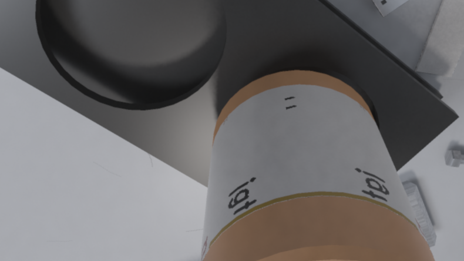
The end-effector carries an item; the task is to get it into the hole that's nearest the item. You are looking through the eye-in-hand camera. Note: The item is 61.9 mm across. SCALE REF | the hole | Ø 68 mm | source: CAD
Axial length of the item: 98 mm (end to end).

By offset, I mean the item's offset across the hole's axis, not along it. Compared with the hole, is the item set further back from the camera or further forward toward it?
Further forward
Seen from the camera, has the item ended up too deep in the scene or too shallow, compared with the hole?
Too shallow
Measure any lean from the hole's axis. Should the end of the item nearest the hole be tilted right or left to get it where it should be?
left
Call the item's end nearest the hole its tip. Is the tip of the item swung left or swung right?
It's swung right.
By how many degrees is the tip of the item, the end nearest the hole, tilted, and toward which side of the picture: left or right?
2.2° to the right
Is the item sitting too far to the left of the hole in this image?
Yes
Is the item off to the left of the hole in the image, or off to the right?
It's off to the left.
